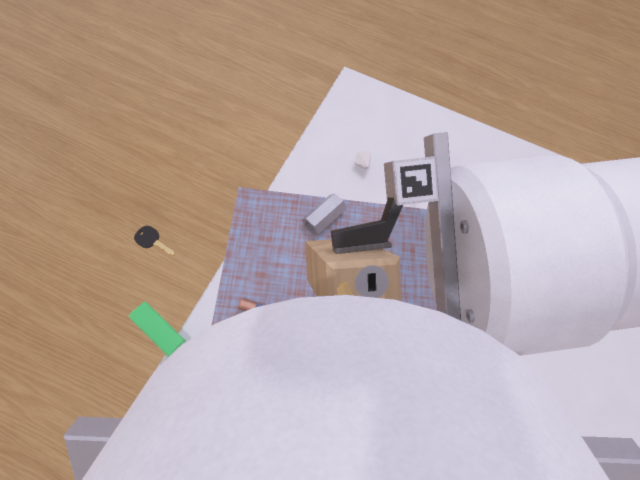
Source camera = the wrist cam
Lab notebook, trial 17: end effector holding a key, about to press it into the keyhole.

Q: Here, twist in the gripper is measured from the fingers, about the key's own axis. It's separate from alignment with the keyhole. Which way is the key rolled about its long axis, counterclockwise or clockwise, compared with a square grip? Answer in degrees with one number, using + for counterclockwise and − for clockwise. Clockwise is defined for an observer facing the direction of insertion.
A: 28

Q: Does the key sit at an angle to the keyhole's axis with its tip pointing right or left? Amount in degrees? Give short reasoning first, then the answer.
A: Tip at (344, 284)
10 mm back along its center line: (344, 298)
If it were straight, that would be at (350, 291)
The difference has a component of 6.2 px left
At about 3.01 px/mm, that's 6.2 / 3.01 = 2.1 mm
Its rear end leans asin(2.1 / 10) = 12° that way, so its tip points right
Answer: 12° right

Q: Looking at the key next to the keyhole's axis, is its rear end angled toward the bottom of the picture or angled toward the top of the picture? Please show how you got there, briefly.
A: Tip at (344, 284)
10 mm back along its center line: (344, 298)
If it were straight, that would be at (350, 291)
The difference has a component of 6.8 px toward the bottom of the picture
At about 3.01 px/mm, that's 6.8 / 3.01 = 2.3 mm
Its rear end leans asin(2.3 / 10) = 13° that way, so its tip points toward the top of the picture
Answer: down

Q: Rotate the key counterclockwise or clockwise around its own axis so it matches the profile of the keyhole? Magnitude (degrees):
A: 27° clockwise

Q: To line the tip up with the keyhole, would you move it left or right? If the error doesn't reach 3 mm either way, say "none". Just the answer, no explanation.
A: right

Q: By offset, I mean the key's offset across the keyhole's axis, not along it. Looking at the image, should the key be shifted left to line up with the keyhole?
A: No

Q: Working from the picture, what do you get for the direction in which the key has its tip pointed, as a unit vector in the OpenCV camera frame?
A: [0.06, -0.34, 0.94]

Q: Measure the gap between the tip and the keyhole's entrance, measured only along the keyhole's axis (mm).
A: 2.8

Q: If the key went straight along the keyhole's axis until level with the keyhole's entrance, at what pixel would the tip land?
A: (342, 283)
